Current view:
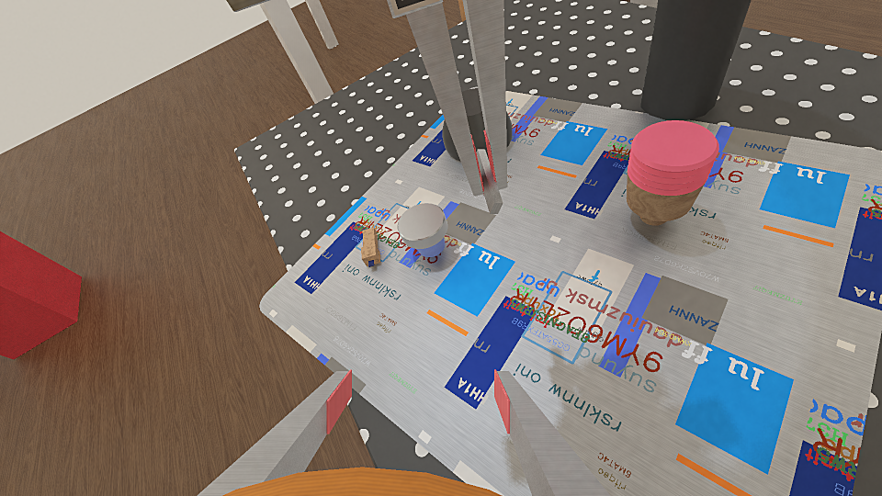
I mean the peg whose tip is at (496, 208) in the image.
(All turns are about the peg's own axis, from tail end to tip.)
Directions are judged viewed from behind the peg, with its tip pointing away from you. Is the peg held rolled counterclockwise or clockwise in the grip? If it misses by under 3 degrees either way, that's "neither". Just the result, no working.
counterclockwise
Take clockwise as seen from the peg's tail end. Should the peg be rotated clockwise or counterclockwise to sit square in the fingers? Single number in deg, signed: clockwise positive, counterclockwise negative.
25.2
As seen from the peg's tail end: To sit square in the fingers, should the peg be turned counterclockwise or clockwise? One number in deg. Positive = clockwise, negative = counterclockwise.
25.2
